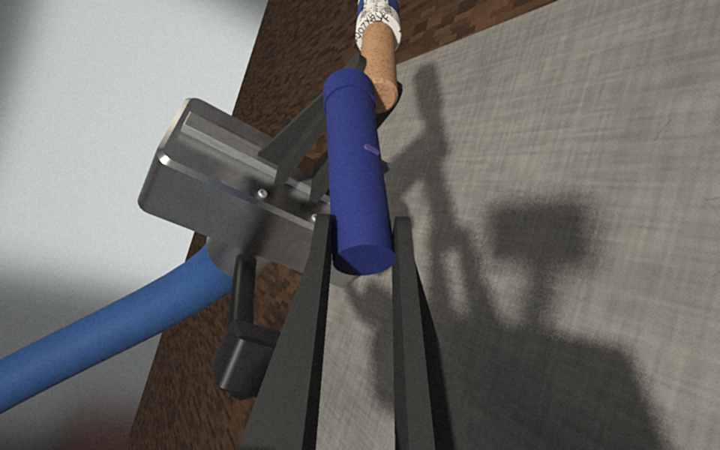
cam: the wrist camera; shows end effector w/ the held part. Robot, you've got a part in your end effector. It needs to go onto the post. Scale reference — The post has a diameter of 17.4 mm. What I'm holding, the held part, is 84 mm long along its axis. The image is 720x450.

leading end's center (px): (348, 90)
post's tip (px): (378, 97)
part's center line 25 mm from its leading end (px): (352, 130)
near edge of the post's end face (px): (379, 82)
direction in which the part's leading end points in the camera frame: [-0.07, -0.83, 0.55]
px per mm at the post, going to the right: 2.3
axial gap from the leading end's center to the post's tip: 2 mm
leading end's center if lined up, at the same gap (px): (378, 100)
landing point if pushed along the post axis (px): (348, 88)
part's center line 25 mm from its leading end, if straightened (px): (345, 125)
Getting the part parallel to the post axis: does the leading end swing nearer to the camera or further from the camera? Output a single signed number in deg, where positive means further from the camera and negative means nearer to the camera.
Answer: 5.3
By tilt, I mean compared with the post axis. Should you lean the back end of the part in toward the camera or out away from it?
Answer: toward
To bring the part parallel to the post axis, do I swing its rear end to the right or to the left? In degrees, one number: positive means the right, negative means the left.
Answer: -6.3
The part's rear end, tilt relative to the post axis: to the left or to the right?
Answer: right
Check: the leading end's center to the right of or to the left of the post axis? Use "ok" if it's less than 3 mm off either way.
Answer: left
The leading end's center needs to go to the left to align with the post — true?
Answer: no
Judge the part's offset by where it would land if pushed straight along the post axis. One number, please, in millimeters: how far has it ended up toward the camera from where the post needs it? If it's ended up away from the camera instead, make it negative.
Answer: +4 mm
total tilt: 8.2 deg
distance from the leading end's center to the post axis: 14 mm
